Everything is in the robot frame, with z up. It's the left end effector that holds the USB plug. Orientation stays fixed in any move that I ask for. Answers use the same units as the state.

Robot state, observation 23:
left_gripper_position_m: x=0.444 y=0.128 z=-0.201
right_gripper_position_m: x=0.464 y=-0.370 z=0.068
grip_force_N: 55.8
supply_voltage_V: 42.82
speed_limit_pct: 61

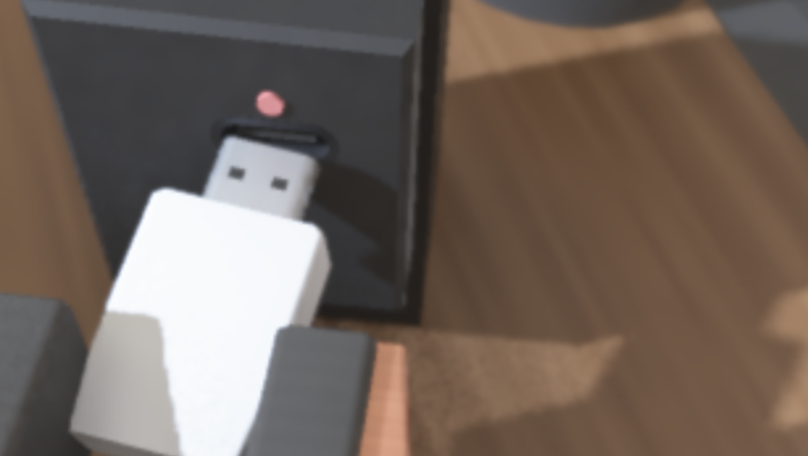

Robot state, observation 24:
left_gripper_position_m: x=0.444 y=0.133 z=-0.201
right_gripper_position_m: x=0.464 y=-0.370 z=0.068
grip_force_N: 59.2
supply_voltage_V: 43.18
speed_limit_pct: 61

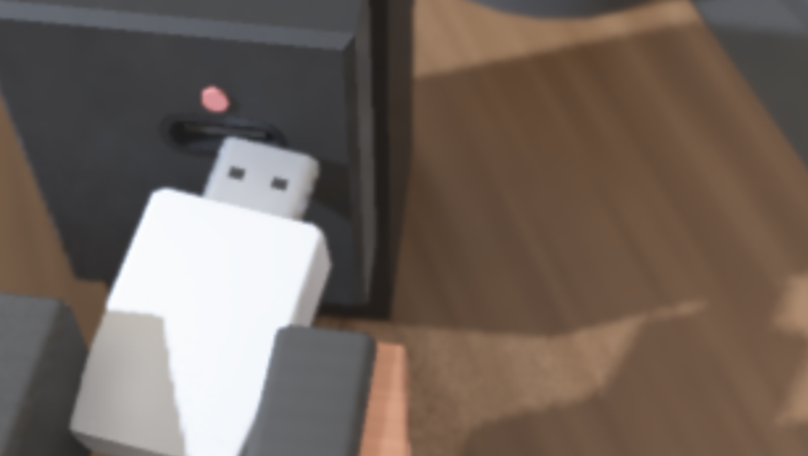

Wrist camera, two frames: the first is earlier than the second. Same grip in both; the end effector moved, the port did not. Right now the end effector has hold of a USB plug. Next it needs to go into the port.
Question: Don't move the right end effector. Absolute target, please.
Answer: x=0.464 y=-0.370 z=0.068

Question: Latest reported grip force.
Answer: 59.2 N
